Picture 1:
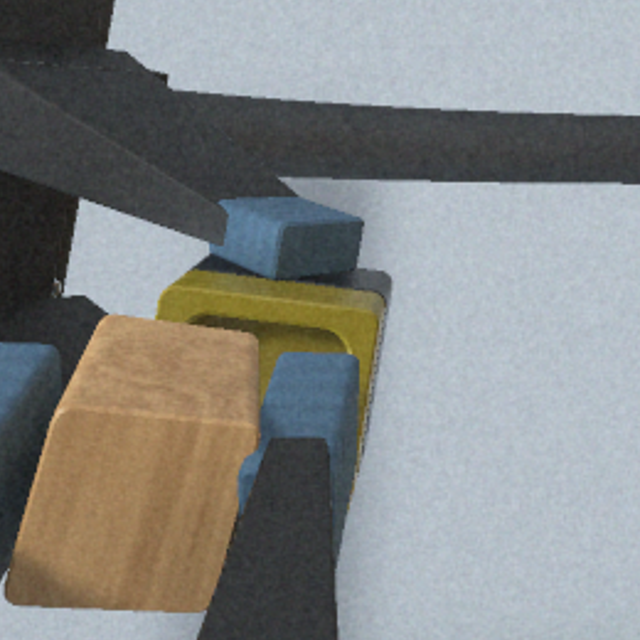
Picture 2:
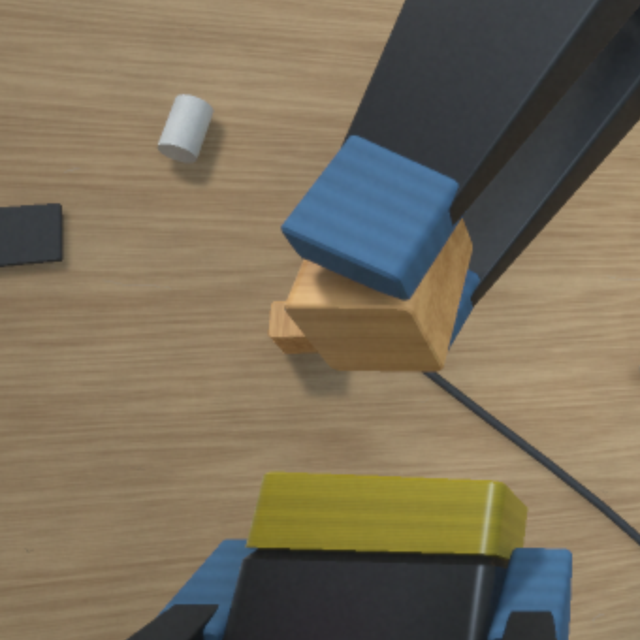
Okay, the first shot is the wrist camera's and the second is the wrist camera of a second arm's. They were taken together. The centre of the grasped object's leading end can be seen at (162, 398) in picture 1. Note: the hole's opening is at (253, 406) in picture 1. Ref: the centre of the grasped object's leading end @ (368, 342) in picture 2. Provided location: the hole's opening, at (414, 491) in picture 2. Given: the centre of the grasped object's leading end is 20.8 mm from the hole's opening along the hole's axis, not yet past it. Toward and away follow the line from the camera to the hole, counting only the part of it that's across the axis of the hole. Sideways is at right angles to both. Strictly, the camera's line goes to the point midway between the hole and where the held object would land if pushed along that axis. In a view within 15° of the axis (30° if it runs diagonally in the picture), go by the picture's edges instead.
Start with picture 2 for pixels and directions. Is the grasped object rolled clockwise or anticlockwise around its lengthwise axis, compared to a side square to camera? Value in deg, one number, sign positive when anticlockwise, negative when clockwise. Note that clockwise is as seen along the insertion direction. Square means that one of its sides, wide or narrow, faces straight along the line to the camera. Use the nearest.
-28
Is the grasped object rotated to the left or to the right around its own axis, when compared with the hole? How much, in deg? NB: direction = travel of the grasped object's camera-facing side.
6 degrees left
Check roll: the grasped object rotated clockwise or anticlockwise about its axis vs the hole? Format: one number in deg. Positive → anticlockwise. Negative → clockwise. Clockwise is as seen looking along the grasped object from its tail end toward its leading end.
-6
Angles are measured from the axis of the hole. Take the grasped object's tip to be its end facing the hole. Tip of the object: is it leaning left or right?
Left.
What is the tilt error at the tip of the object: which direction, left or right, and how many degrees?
Left, 4°
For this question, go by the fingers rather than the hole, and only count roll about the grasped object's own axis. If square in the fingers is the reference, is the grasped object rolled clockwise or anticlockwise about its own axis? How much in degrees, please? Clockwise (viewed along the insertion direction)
11 degrees clockwise
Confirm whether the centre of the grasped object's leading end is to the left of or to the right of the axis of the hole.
left
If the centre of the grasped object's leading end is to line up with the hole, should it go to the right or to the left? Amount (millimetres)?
10 mm right
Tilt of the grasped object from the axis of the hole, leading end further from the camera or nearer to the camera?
nearer
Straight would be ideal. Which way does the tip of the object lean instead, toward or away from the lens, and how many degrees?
Toward the lens, 13°
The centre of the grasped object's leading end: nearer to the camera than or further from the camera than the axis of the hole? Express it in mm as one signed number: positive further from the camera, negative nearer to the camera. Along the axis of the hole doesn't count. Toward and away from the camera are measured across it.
-4
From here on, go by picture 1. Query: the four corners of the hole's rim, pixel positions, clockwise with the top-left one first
(182, 313), (352, 333), (324, 499), (153, 481)
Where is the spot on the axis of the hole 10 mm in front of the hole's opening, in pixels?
(235, 436)
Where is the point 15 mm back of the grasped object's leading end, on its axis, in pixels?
(149, 457)
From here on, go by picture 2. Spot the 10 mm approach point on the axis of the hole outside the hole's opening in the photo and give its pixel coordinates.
(425, 425)
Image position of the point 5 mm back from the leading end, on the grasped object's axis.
(377, 314)
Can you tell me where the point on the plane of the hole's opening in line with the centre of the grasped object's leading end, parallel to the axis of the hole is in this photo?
(338, 482)
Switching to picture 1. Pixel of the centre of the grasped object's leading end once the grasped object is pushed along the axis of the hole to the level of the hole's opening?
(212, 341)
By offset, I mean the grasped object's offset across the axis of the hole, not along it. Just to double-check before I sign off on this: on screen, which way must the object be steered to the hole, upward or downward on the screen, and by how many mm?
Downward, 9 mm
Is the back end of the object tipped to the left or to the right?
right
